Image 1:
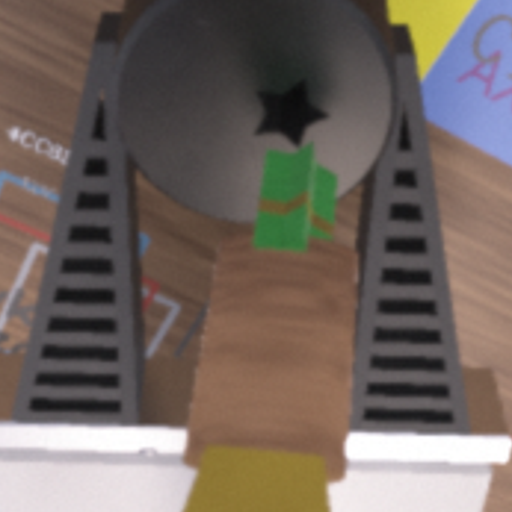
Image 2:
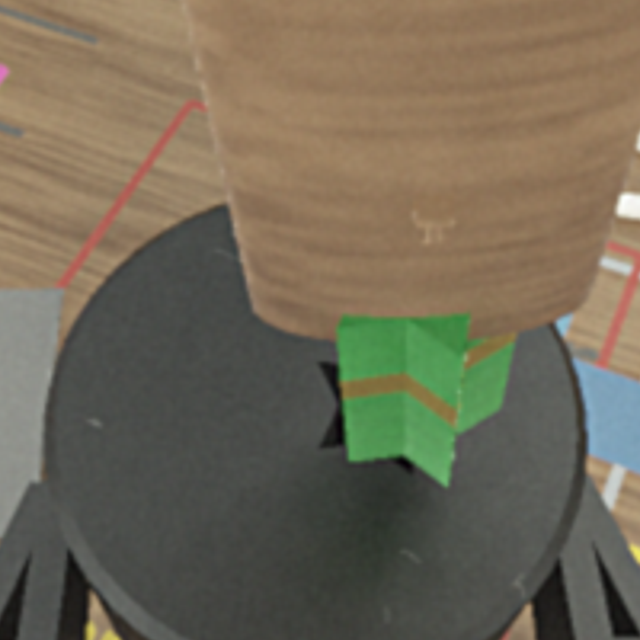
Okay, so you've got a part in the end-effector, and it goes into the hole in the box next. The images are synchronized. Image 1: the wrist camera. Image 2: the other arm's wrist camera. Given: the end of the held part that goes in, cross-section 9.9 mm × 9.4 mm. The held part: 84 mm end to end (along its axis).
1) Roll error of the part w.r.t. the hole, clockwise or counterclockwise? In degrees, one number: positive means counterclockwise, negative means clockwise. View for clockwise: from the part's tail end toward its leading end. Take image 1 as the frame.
0
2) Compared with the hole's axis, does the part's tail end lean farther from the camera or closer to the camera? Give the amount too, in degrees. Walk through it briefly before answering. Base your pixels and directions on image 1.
Leading end at (297, 170)
50 mm back along its center line: (263, 475)
If it were straight, that would be at (305, 471)
The difference has a component of 4.5 px farther from the camera
At about 5.94 px/mm, that's 4.5 / 5.94 = 0.8 mm
Its tail end leans asin(0.8 / 50) = 1° that way, so its leading end points closer to the camera
Answer: 1° farther
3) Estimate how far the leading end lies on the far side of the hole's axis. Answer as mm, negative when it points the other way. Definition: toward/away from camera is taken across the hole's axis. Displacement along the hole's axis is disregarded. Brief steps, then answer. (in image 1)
Image 1: leading end at (297, 170), hole at (288, 114)
Image 2: leading end at (415, 414), hole at (383, 403)
Let g be the gap along the axis, d the offset away from image 1's camera, and s the offset to the right in image 1
s ≈ 1.0 mm
In image 1 it looks 7.0 mm out along the axis: 0.55 g + 0.83 d - 0.01 s = 7.0
In image 2 it looks -0.3 mm out along the axis: 0.42 g - 0.87 d + 0.26 s = -0.3
Solving: g = 6.8 mm, d = 3.9 mm
Answer: +3.9
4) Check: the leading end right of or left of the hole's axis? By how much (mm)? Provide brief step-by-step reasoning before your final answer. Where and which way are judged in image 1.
Leading end at (297, 170), hole at (288, 114)
Gap along the axis ≈ 6.7 mm
Pushed straight in, it lands at (297, 139)
Its miss has a component of 7.7 px right
Scale that way ≈ 7.54 px/mm
Offset = 7.7 / 7.54 = 1.0 mm
Answer: 1.0 mm right
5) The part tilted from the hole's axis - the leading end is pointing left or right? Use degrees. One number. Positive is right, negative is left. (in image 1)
+5
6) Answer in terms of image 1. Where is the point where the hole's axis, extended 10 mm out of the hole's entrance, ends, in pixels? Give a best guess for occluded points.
(289, 160)
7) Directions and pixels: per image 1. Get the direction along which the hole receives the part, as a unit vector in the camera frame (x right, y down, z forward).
[0.01, -0.80, 0.60]
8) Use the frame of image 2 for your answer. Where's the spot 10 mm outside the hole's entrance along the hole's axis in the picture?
(395, 336)
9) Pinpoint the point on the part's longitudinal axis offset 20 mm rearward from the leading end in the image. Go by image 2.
(423, 251)
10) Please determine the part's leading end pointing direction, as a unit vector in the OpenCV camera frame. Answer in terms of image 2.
[0.05, 0.46, 0.88]
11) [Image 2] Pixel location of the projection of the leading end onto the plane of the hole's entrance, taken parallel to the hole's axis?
(405, 455)
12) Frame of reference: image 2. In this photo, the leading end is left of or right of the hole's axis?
right
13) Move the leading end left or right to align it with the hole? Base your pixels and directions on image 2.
left
